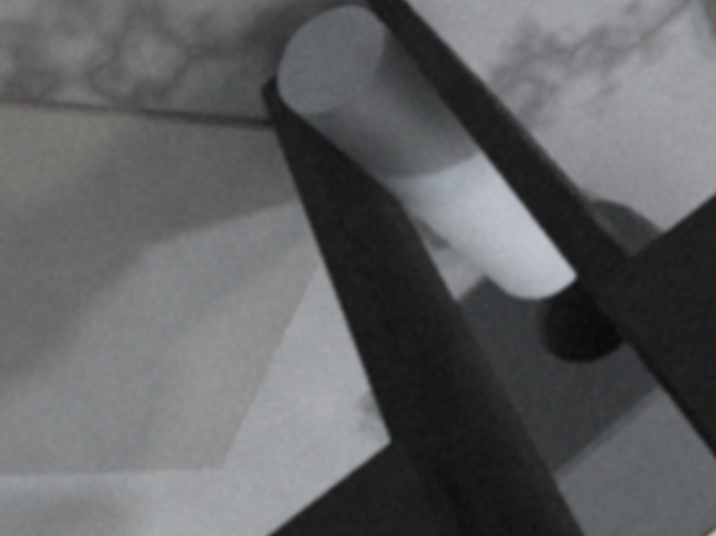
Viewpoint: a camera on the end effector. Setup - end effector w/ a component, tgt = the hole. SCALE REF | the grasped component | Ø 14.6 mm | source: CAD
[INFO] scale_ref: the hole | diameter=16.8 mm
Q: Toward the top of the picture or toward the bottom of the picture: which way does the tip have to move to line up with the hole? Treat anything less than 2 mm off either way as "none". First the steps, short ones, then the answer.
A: Tip at (542, 255), hole at (582, 307)
Gap along the axis ≈ 10.5 mm
Pushed straight in, it lands at (581, 279)
Its miss has a component of 23.6 px toward the top of the picture
Scale that way ≈ 6.79 px/mm
Offset = 23.6 / 6.79 = 3.5 mm
Answer: Down
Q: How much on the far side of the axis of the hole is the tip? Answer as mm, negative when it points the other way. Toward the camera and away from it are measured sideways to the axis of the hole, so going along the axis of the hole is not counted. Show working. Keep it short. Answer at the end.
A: Tip at (542, 255), hole at (582, 307)
Gap along the axis ≈ 10.5 mm
Pushed straight in, it lands at (581, 279)
Its miss has a component of 15.3 px further from the camera
Scale that way ≈ 6.13 px/mm
Offset = 15.3 / 6.13 = 2.5 mm
Answer: 2.5
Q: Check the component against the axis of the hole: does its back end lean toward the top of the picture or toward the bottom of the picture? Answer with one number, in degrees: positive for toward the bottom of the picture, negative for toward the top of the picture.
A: -7
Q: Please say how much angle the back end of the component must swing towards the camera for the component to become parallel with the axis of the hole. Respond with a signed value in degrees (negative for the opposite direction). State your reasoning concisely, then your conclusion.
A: If it were straight, the component would be seen about 37° from end-on
It's seen about 35° from end-on
Its back end leans 37 - 35 = 2° nearer to the camera, so its tip points further from the camera
Answer: -2
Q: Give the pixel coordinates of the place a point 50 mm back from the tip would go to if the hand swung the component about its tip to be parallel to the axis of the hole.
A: (313, 120)
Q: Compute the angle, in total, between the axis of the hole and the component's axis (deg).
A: 8°
